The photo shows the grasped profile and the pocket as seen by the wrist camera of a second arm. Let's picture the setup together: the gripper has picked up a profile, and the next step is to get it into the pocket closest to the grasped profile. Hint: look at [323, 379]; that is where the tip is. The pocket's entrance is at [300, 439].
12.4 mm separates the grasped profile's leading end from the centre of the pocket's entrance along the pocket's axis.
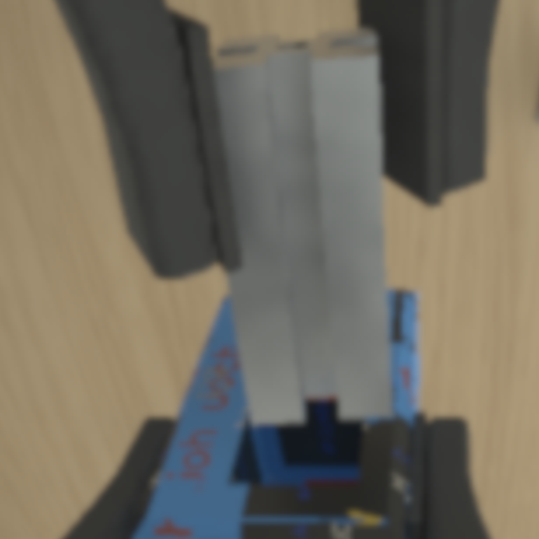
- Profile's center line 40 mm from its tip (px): [299, 119]
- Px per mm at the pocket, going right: 6.1
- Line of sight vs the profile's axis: 55°
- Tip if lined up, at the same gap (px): [290, 379]
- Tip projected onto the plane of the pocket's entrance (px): [331, 439]

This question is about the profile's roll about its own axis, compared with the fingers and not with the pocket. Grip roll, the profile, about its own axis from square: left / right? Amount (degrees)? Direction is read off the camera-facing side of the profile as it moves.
Left, 28°

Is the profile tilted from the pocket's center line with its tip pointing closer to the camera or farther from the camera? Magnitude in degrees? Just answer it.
Closer, 4°

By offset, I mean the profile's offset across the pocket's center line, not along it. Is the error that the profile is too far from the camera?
No

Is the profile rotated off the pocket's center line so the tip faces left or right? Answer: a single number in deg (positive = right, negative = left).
-1

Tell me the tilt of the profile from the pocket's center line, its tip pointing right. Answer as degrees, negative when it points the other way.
-1

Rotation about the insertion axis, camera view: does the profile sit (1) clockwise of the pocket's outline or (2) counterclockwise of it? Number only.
2
